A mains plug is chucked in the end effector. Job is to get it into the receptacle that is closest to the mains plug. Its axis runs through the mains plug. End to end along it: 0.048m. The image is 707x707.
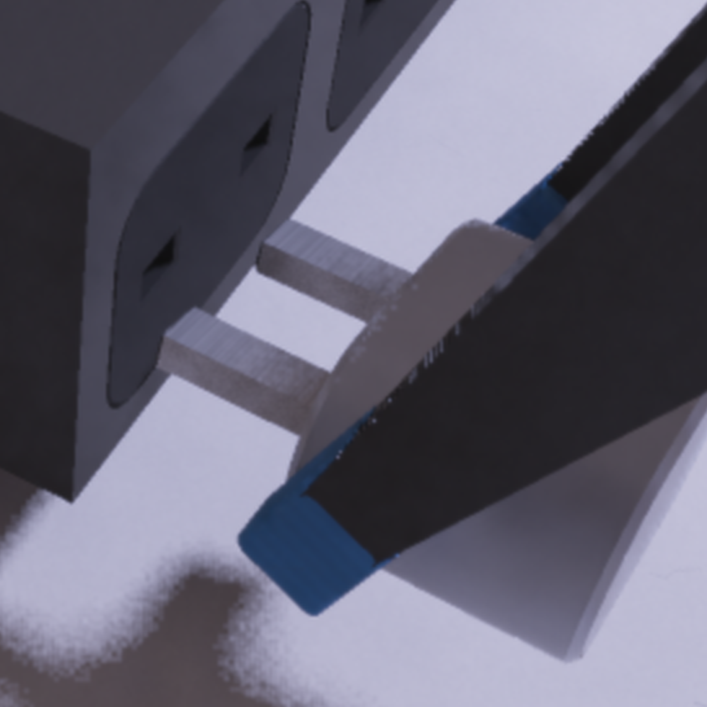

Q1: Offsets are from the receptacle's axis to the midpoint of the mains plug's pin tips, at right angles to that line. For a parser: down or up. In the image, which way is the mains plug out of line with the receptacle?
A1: down
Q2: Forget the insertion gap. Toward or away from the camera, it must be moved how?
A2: Away from the camera
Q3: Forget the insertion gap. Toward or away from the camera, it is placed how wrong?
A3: Too much toward the camera
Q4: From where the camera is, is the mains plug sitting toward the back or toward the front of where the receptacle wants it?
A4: front
